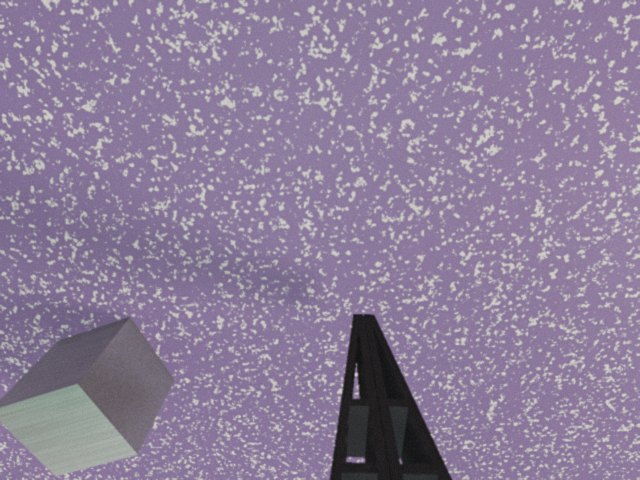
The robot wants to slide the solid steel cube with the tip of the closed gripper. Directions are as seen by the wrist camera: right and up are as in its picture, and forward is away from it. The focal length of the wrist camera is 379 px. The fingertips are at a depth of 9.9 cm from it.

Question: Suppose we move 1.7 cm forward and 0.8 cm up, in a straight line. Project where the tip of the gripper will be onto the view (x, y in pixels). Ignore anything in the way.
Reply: [357, 291]

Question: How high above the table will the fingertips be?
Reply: -0.7 cm

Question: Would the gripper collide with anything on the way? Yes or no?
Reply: Yes
